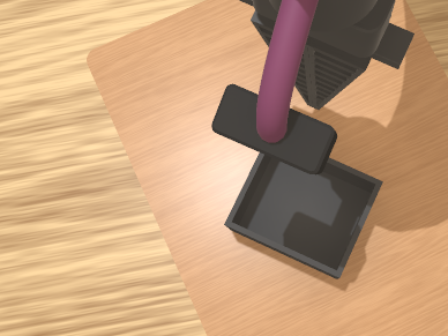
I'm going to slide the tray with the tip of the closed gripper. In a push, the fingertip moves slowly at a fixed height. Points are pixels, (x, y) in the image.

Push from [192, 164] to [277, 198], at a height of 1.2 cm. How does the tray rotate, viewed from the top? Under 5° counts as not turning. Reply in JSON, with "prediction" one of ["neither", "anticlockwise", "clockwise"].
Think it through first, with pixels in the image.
In the image, it goes mostly right.
The center of mass is at [304, 208].
The push's line passes through the center of mass.
Pushing right, through the center of mass, slides it with almost no turn.
Answer: {"prediction": "neither"}
